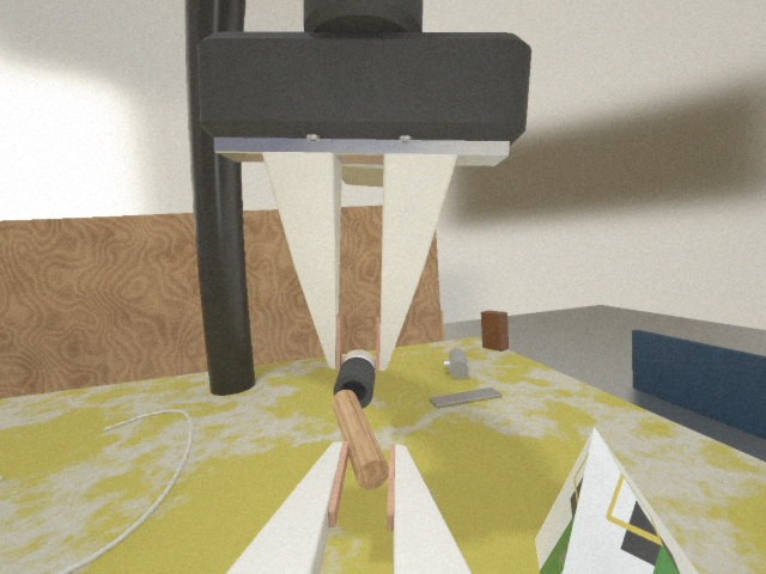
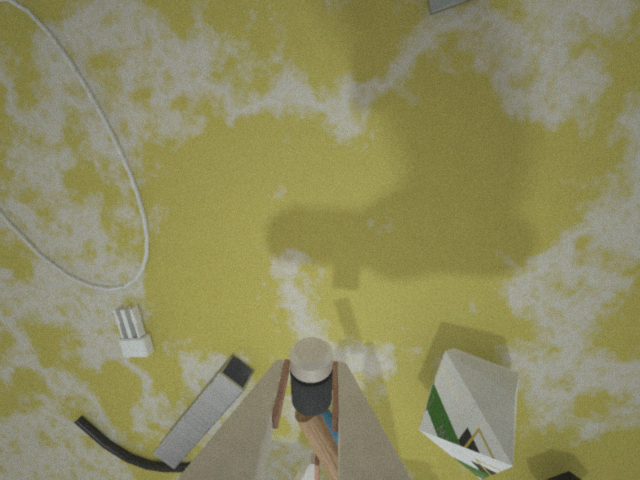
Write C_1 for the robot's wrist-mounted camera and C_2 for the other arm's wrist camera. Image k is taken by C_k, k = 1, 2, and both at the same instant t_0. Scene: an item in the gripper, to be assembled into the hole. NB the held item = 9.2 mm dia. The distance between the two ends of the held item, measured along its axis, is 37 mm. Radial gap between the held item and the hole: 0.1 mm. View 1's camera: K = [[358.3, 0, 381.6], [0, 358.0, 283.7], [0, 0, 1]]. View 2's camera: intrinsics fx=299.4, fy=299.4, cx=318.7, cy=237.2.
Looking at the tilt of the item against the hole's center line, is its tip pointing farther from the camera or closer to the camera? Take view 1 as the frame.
Farther
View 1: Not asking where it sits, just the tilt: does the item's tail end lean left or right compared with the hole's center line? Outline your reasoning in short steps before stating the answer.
Tip at [344, 401]
30 mm back along its center line: [366, 457]
If it were straight, that would be at [328, 461]
The difference has a component of 35.5 px right
At about 3.5 px/mm, that's 35.5 / 3.5 = 10.1 mm
Its tail end leans asin(10.1 / 30) = 20° that way, so its tip points left
Answer: Right
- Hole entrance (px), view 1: [353, 392]
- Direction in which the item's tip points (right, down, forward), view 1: [-0.31, -0.24, 0.92]
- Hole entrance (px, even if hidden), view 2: [311, 397]
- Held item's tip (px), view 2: [305, 410]
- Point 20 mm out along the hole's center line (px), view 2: [312, 431]
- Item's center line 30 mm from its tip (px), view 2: [331, 458]
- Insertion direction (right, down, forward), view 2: [0.00, -0.91, -0.41]
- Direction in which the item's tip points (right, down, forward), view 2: [-0.35, -0.87, -0.35]
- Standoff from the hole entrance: 6.8 mm
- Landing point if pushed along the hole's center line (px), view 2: [305, 398]
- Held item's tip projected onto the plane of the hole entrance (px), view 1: [347, 390]
